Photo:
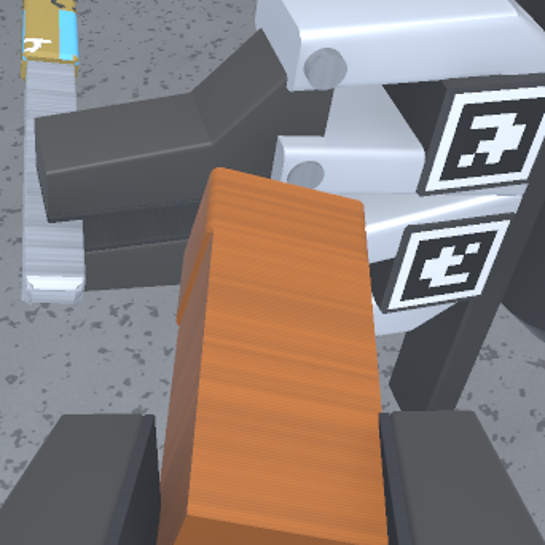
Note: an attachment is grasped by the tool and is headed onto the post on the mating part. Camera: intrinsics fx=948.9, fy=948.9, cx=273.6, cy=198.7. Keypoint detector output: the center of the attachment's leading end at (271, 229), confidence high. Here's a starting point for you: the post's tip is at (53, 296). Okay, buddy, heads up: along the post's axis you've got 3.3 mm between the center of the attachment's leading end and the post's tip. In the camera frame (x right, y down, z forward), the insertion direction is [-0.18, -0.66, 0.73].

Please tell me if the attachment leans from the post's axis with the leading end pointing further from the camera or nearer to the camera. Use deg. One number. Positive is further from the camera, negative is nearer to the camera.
2
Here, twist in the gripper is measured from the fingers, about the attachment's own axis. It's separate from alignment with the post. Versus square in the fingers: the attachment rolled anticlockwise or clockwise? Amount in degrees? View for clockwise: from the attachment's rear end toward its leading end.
Clockwise, 19 deg
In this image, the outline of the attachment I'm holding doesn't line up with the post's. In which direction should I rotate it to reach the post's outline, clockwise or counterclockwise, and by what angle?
Counterclockwise, 3°.
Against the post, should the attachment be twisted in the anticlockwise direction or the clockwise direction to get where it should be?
anticlockwise
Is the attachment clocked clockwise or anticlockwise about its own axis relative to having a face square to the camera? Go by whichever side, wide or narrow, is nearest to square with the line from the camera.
Clockwise
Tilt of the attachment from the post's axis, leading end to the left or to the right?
Right
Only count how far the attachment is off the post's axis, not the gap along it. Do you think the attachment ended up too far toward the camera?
Yes
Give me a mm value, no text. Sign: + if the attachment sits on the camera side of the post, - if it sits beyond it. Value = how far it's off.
9
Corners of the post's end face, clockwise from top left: (28, 285), (81, 287), (78, 307), (25, 305)
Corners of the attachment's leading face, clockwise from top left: (213, 163), (366, 200), (324, 289), (182, 258)
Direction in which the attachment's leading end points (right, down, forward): [0.02, -0.65, 0.76]
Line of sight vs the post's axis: 47 deg
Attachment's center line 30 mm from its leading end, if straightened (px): (338, 483)
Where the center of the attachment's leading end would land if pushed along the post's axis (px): (266, 208)
